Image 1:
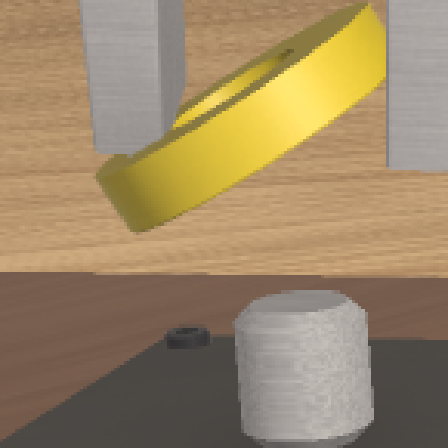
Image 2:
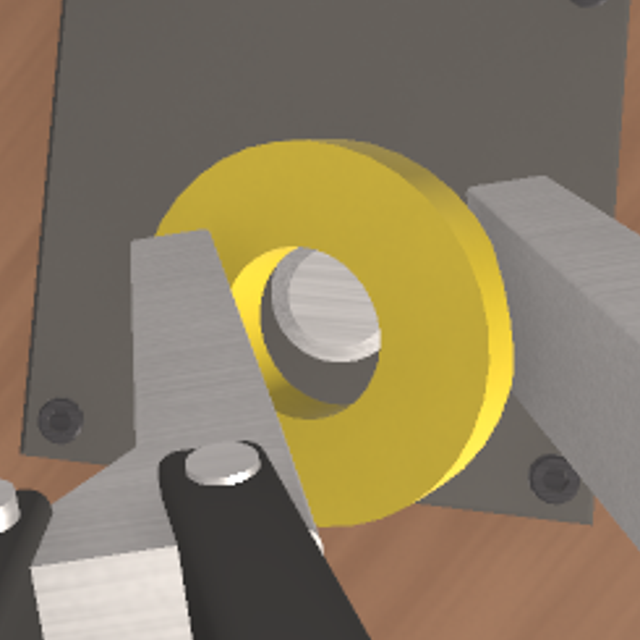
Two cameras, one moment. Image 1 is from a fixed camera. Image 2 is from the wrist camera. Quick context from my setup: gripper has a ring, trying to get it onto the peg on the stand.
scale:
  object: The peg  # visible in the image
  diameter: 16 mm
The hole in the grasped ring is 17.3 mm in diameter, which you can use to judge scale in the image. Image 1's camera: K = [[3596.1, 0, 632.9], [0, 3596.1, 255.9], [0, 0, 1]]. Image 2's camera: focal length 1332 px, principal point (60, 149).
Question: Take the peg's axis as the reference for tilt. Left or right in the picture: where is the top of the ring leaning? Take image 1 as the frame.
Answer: Left
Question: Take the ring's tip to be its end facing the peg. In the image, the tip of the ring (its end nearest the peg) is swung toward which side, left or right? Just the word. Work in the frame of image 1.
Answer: right
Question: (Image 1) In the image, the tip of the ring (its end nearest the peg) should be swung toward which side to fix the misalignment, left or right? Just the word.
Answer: left
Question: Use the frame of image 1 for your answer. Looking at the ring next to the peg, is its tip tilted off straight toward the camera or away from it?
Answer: Its tip is tilted off toward the camera.
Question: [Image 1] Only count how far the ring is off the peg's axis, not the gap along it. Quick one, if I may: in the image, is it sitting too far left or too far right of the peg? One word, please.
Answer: left
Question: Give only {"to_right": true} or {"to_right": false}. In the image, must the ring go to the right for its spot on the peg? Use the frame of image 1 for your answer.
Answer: {"to_right": true}
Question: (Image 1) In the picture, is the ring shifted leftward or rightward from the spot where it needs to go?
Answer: It's shifted leftward.
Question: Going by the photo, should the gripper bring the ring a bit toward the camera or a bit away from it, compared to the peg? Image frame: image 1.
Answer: A bit away from the camera, 1 mm.
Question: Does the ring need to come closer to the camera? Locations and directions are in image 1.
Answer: No.
